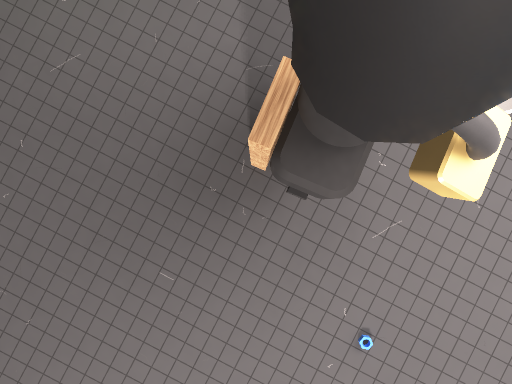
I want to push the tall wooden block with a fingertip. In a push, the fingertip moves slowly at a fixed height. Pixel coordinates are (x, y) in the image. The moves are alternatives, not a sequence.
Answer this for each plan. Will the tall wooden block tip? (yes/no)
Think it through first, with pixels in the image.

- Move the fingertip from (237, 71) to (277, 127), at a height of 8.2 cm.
Center of mass: (272, 127)
The push is 8.2 cm up, and the edge of the base is 0.7 cm past the center of mass.
Tipping takes table friction over about 0.1, and most tables have more.
Answer: yes

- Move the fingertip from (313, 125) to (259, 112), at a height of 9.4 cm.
Center of mass: (272, 127)
The push is 9.4 cm up, and the edge of the base is 0.7 cm past the center of mass.
Tipping takes table friction over about 0.1, and most tables have more.
Answer: yes
